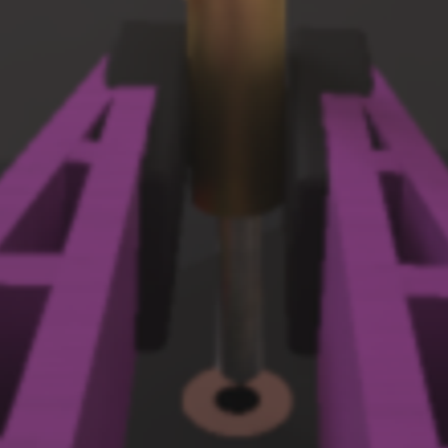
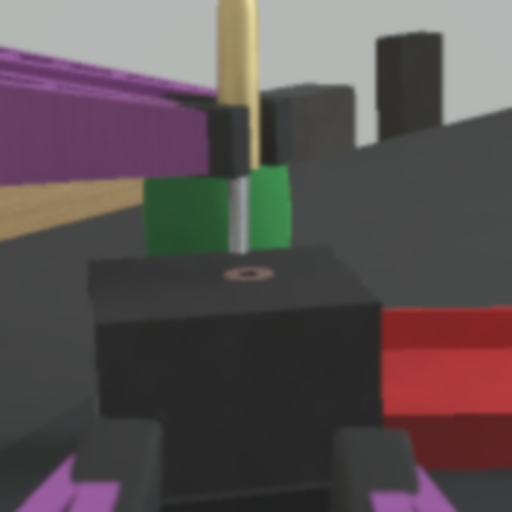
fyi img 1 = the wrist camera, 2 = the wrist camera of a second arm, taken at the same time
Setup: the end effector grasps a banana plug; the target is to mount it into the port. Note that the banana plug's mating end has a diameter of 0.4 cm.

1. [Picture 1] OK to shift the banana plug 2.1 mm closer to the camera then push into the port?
No. That move goes the wrong way. Swing the banana plug's rear end 3° right, pivoting on its tip. Shift the banana plug 2.1 mm farther from the camera. Then guide it straight in.
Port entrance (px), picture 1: [237, 399]
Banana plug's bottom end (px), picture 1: [240, 374]
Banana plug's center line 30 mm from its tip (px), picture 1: [236, 67]
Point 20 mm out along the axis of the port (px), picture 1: [246, 204]
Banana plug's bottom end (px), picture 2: [239, 253]
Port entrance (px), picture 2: [248, 274]
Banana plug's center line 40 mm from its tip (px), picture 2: [238, 59]
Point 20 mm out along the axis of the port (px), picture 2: [245, 178]
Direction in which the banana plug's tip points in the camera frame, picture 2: [0.00, 0.99, 0.14]
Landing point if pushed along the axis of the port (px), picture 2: [239, 273]
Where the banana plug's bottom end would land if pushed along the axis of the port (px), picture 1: [238, 414]
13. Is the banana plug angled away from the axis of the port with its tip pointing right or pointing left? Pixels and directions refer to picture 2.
Left
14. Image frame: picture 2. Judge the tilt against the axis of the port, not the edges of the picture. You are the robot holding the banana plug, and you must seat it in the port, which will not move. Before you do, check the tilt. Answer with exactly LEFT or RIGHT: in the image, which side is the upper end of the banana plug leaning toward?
RIGHT
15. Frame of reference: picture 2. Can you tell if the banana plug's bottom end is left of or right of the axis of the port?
Left
